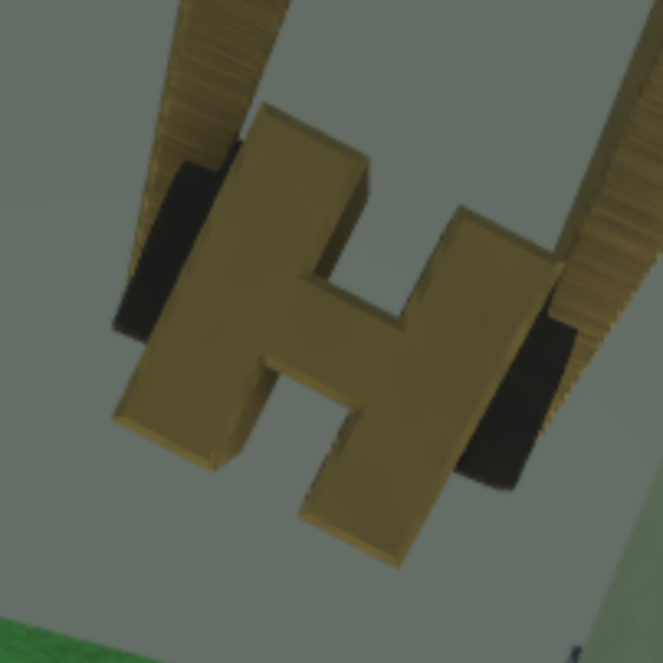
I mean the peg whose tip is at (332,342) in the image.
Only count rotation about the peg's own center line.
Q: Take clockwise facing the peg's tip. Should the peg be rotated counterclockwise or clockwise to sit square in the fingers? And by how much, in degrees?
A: Counterclockwise, 4°
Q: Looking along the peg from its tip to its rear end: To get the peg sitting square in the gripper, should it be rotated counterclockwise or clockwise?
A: Counterclockwise
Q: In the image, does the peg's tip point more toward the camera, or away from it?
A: Toward
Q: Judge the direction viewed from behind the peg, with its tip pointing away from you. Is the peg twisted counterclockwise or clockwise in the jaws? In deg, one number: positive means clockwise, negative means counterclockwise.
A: -4
